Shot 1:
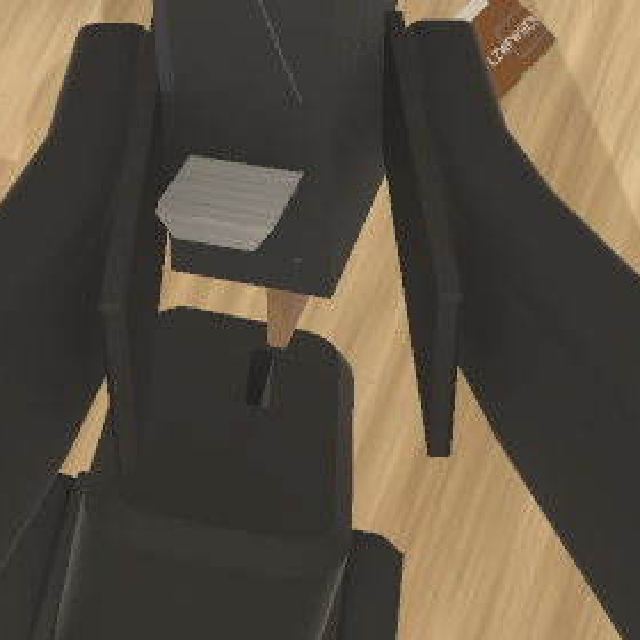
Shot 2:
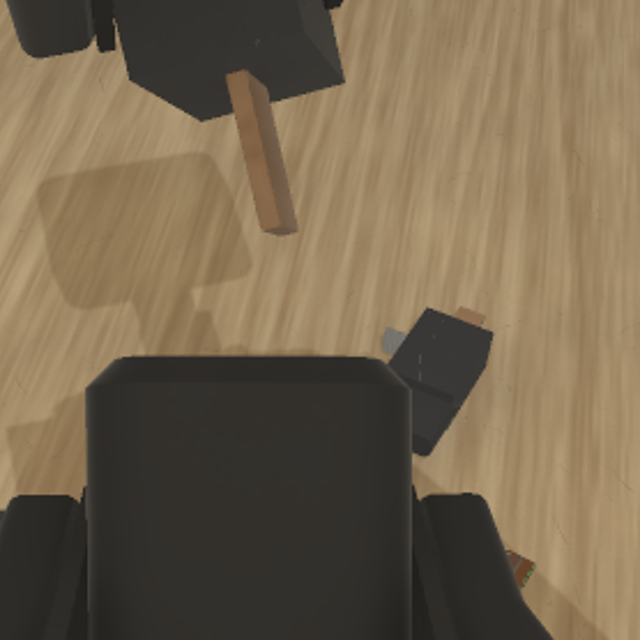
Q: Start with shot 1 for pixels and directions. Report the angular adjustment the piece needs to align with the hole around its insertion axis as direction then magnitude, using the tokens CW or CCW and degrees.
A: CCW 13.6
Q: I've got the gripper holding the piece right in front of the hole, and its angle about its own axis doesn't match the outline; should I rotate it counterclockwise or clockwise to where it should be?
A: Rotate it 13.6° counterclockwise.
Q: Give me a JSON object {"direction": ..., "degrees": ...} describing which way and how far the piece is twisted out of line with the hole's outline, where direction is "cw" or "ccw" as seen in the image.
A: {"direction": "cw", "degrees": 13.6}
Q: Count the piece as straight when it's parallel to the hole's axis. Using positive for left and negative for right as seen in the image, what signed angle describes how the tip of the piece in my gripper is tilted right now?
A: -12.3°
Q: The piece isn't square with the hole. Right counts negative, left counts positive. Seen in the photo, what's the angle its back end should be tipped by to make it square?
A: -12.3°
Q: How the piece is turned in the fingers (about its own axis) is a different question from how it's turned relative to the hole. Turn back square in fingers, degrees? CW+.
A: -18.2°
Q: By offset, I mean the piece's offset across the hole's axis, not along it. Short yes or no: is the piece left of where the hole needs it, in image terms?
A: No
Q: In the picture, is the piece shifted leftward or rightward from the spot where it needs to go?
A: It's shifted rightward.
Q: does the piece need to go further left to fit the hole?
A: yes
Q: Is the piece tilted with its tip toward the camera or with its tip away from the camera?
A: It's tilted 6.9° with its tip away from the camera.
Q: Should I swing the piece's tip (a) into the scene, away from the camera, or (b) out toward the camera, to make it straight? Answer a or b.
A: b
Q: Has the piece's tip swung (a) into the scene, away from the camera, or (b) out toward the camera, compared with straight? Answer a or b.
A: a
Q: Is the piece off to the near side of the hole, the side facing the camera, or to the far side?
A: near
